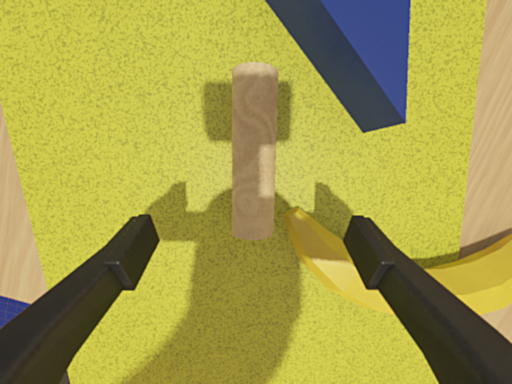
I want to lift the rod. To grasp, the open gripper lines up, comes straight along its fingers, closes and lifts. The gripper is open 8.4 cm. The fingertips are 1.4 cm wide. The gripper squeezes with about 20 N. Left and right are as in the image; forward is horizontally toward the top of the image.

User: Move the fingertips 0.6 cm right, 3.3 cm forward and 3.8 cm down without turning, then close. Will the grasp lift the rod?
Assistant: Yes

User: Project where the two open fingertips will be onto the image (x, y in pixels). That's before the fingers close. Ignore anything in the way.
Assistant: (192, 153) and (331, 154)

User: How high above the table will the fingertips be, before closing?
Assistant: 1.8 cm

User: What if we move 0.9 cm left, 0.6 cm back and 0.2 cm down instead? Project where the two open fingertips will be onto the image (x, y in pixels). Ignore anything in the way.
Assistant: (138, 239) and (323, 239)

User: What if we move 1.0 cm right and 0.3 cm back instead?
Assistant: (179, 234) and (368, 234)
